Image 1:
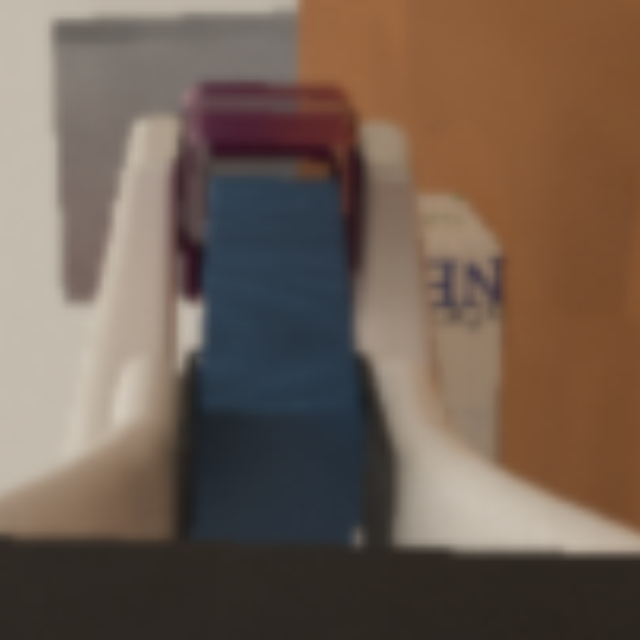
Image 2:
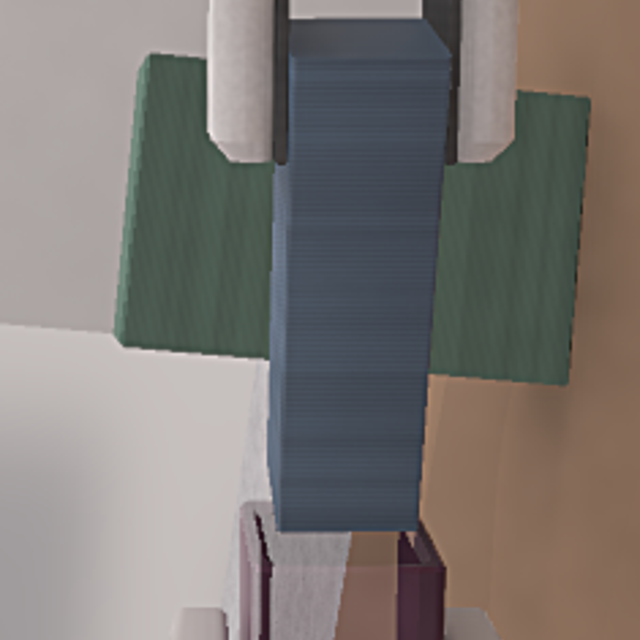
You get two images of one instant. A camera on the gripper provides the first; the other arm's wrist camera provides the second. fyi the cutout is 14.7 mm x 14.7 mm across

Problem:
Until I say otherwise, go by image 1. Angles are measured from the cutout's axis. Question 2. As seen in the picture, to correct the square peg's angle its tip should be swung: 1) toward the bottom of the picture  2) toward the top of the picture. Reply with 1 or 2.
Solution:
1
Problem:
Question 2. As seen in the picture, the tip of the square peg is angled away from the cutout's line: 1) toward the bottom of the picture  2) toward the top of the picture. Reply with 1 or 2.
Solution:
2
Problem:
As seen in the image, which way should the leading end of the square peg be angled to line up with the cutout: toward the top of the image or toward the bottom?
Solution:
bottom
